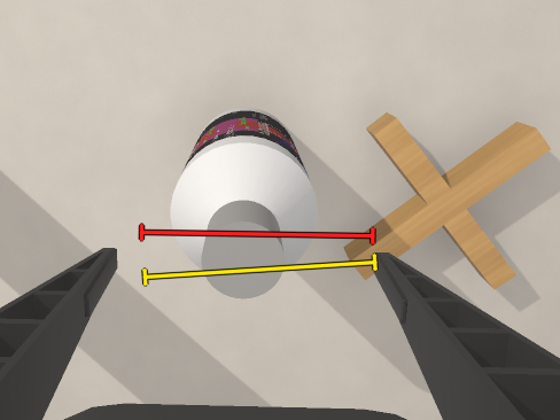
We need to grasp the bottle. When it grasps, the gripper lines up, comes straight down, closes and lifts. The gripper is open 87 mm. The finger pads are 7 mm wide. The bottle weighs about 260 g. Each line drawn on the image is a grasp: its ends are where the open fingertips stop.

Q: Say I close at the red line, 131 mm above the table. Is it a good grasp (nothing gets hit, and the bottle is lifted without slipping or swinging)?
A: Yes.
